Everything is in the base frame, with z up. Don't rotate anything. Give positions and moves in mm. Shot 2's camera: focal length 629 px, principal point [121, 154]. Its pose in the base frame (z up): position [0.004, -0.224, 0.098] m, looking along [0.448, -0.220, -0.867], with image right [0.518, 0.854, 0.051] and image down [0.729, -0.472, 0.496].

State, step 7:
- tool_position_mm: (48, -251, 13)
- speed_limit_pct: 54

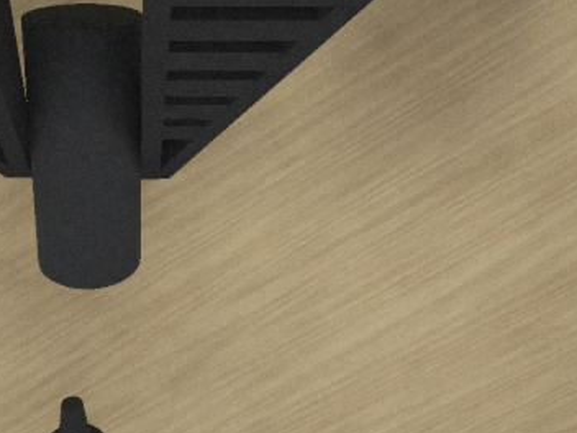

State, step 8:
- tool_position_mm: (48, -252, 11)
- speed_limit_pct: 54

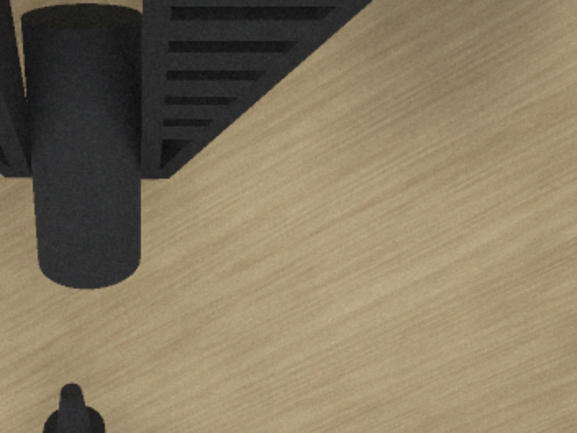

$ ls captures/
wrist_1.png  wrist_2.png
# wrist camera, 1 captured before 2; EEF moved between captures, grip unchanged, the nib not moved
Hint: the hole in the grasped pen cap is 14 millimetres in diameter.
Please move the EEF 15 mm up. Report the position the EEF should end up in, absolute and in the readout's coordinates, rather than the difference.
(48, -252, 26)
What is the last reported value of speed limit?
54%
